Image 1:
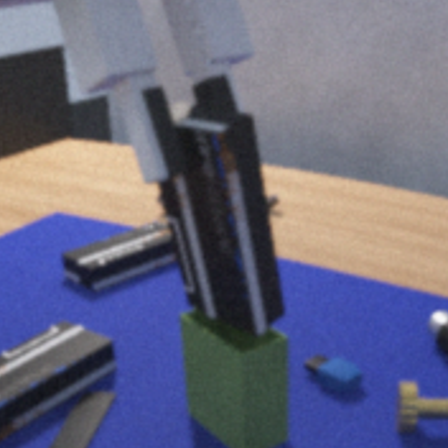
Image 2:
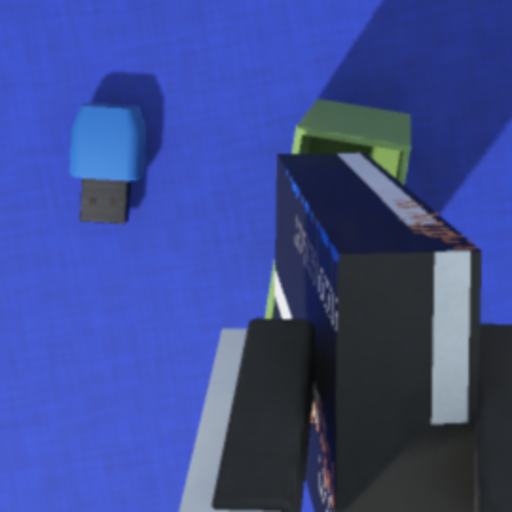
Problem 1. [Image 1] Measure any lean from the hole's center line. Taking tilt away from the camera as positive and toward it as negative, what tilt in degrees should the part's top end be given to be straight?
+8.8°
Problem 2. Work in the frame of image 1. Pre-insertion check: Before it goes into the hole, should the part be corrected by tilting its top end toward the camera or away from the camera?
Its top end should be tilted 8.8° away from the camera.
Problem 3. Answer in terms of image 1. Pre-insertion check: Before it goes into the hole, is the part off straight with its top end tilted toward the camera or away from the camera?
Its top end is tilted 8.8° toward the camera.
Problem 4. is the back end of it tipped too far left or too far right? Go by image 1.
left
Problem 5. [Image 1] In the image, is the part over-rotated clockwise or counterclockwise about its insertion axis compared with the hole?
counterclockwise
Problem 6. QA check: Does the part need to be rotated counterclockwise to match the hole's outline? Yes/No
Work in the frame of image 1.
No
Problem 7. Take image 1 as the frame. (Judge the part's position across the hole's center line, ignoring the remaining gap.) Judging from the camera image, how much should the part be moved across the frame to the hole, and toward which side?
1.9 mm toward the left
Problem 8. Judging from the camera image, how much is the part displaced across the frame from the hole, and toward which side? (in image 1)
1.9 mm toward the right
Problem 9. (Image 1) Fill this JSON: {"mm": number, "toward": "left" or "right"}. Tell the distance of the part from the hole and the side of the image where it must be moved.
{"mm": 1.9, "toward": "left"}
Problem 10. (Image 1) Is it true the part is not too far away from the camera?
No
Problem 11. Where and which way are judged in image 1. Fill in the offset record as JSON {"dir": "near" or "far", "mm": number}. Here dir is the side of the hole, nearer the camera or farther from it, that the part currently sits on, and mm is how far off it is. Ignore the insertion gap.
{"dir": "far", "mm": 1.9}
